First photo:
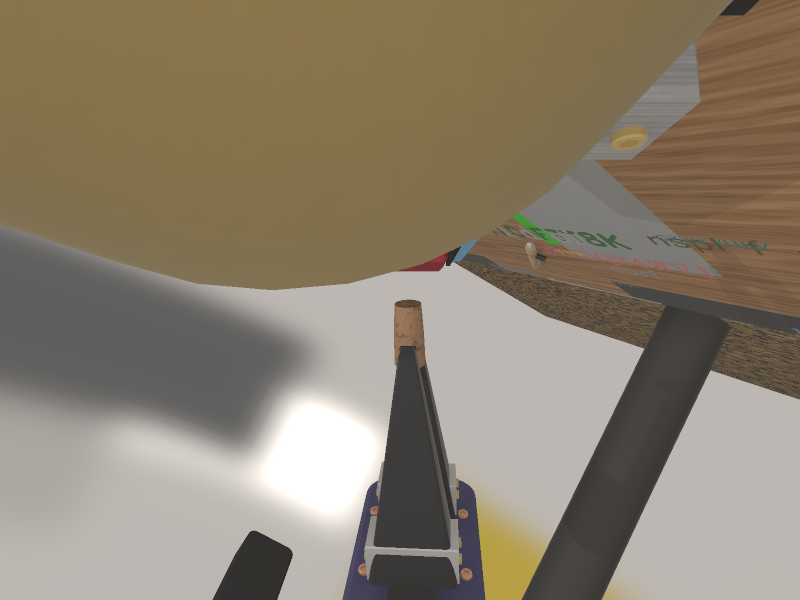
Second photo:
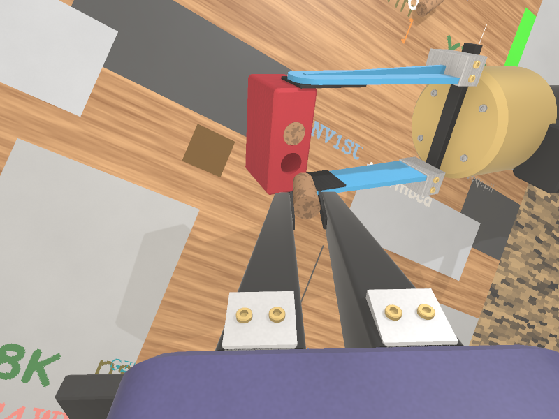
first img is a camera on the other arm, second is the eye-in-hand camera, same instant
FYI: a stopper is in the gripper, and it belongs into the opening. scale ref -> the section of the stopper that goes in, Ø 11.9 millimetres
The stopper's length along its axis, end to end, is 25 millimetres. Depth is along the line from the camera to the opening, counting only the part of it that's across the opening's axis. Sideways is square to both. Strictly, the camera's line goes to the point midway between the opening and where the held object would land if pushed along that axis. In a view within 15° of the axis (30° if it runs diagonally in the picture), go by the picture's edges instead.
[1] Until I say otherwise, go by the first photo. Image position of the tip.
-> x=407, y=303

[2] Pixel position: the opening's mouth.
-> x=397, y=266

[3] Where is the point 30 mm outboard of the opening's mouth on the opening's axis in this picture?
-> x=397, y=343

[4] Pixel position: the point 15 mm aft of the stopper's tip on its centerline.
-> x=409, y=339

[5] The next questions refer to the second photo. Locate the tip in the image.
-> x=302, y=181

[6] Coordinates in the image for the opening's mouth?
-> x=291, y=163

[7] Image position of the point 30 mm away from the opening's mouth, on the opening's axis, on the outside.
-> x=319, y=188

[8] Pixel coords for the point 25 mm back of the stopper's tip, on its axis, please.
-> x=306, y=207

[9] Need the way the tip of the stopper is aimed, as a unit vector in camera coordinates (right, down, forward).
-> [-0.02, -0.55, 0.83]

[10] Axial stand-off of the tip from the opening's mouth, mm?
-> 14.5 mm

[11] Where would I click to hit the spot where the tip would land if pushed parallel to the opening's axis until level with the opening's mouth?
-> x=290, y=170

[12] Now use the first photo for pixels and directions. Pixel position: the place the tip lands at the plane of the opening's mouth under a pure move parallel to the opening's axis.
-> x=407, y=266

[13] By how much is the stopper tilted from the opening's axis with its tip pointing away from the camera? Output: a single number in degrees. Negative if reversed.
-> -24

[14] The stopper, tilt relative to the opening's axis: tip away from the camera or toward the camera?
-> Toward

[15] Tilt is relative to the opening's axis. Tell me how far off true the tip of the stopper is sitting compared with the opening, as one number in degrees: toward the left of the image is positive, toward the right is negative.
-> 2°

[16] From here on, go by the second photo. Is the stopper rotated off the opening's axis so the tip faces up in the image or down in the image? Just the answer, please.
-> Up

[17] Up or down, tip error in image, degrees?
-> Up 18°
